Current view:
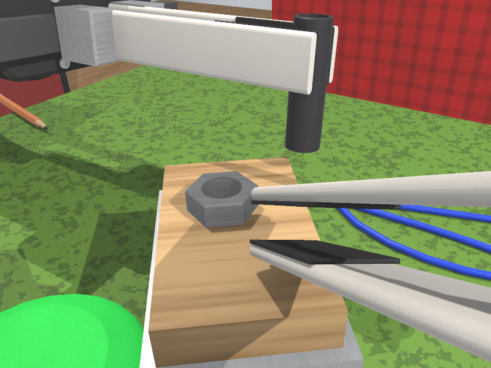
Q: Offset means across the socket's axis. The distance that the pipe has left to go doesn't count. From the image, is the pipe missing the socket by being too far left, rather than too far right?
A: No
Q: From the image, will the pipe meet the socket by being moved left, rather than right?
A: Yes
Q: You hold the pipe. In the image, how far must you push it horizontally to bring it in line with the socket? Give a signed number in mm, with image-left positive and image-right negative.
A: +29.9 mm
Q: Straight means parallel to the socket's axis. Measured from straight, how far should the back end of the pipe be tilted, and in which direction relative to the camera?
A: 5°, toward the camera
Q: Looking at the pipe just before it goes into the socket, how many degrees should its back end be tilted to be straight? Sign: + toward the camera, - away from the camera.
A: +5°
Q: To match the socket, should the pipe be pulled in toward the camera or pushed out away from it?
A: Pulled in
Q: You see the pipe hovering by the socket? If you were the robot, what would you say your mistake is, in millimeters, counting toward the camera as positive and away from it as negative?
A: -29.2 mm
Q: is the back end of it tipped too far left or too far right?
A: right
